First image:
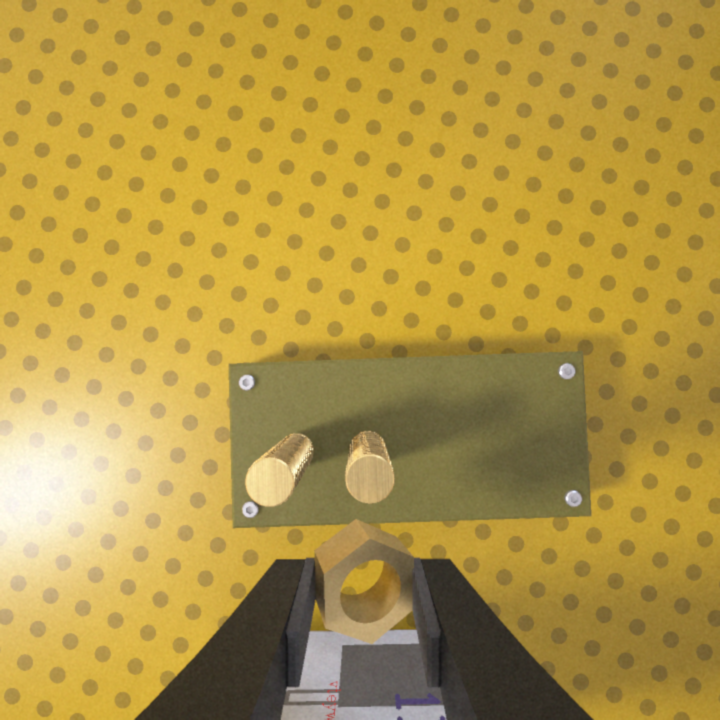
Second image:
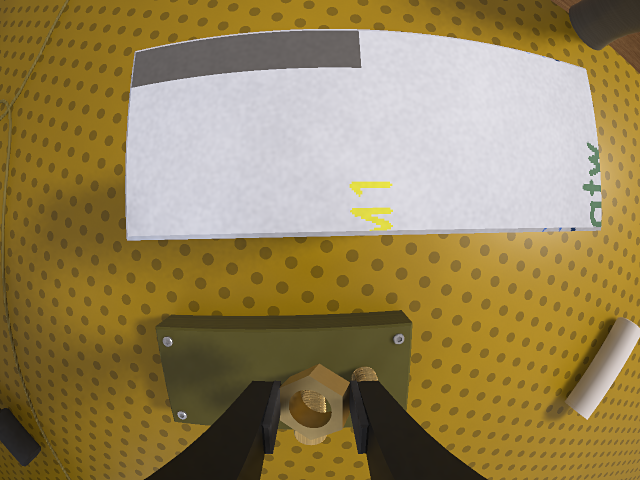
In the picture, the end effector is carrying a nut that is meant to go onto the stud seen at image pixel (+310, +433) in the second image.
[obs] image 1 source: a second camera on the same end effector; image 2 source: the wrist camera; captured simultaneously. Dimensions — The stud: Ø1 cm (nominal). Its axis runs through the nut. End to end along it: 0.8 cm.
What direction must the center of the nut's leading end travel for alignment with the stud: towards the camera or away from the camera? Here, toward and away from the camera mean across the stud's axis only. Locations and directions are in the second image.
Away
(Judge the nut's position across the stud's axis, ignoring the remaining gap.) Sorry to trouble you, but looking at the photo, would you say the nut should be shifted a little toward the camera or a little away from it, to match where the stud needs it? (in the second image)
away
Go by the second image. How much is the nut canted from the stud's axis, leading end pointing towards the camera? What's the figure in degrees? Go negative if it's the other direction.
-5
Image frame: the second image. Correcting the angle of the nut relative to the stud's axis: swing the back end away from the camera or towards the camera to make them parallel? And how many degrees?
5 deg away
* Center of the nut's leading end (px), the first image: (356, 566)
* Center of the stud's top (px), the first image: (369, 479)
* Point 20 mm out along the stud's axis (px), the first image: (372, 512)
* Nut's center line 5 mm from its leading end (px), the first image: (364, 580)
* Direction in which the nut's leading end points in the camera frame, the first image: [-0.30, -0.04, 0.95]
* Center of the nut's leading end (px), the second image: (320, 394)
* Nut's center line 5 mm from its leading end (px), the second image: (314, 403)
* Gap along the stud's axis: 2.8 mm
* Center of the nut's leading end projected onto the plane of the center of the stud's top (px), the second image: (320, 389)
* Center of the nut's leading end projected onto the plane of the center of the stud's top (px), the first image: (356, 559)
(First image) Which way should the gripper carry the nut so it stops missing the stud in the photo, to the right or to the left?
It should carry it to the right.
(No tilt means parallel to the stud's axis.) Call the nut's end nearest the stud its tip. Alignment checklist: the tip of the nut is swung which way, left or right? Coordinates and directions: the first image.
left
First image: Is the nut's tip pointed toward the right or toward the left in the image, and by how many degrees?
Toward the left, 18°
